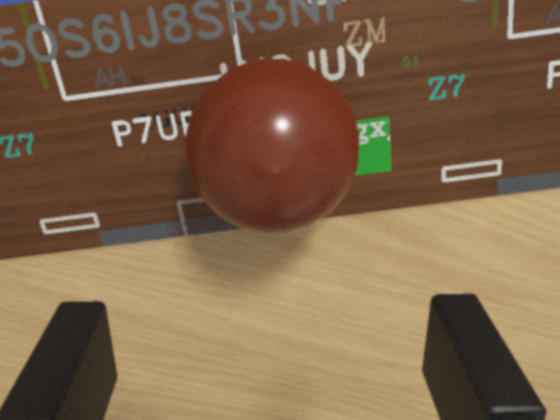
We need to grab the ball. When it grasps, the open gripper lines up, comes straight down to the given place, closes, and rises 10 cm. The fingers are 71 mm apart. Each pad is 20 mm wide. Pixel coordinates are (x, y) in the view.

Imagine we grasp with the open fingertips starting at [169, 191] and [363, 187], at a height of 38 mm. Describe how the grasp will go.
It's held firmly, and lifts cleanly.
